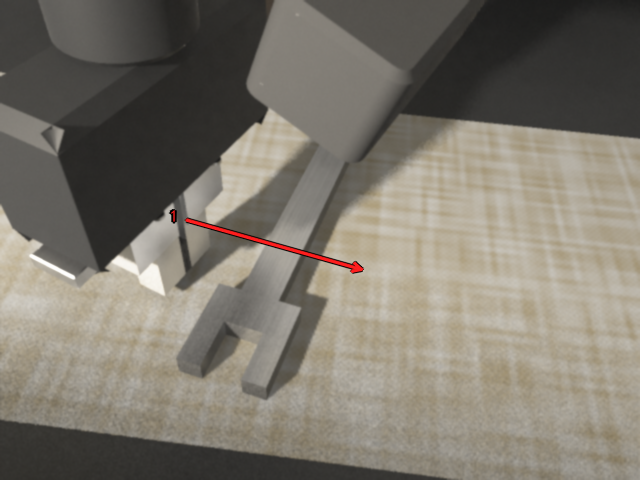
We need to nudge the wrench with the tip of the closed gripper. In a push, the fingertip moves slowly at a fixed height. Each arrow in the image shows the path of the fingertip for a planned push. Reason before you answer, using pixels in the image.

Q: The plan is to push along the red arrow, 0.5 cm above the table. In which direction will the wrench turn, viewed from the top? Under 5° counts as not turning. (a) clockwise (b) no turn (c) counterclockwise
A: Center of mass: (301, 219)
Path: (187, 220) to (361, 269)
Looking along the push, its line passes 2.0 cm right of the center of mass.
Pushing on the right turns it counterclockwise.
Answer: c
